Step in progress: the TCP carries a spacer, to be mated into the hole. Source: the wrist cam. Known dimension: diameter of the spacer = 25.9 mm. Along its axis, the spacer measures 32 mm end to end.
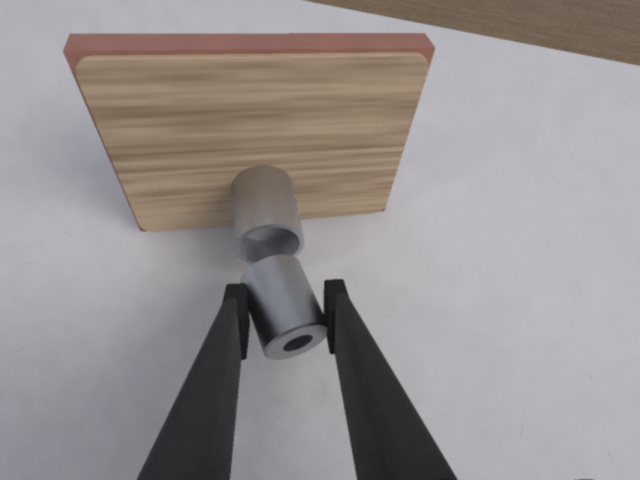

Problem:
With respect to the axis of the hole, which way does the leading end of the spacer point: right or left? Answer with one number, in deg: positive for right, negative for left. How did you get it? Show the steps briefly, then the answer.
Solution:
Leading end at [270, 274]
30 mm back along its center line: [296, 338]
If it were straight, that would be at [279, 342]
The difference has a component of 17.1 px right
At about 2.72 px/mm, that's 17.1 / 2.72 = 6.3 mm
Its back end leans asin(6.3 / 30) = 12° that way, so its leading end points left
=> -12
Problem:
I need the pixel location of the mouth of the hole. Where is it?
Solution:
[270, 246]
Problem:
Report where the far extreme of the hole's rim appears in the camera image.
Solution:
[272, 263]
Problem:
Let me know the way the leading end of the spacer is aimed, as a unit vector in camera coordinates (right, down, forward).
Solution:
[-0.38, -0.75, 0.54]
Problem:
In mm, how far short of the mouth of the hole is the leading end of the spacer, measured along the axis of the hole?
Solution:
15.9 mm
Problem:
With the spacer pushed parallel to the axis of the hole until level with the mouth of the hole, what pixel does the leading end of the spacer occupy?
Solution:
[266, 244]
